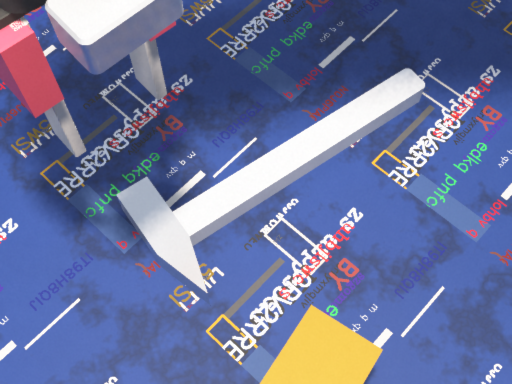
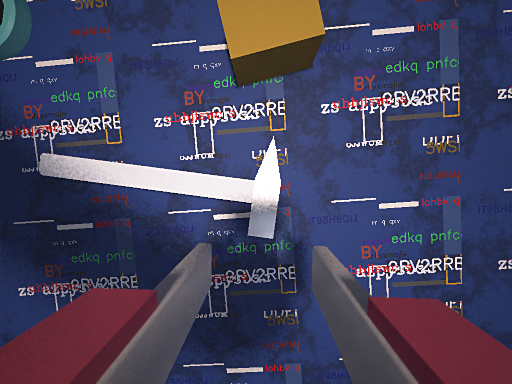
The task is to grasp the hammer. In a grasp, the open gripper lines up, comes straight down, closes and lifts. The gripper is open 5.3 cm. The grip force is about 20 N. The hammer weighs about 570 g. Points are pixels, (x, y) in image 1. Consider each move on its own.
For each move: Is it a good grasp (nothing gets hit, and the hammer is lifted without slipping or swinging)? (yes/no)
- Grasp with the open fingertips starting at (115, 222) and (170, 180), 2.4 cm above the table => yes
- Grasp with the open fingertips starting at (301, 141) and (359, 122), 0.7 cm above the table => no
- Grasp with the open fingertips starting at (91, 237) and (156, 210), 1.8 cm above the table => no
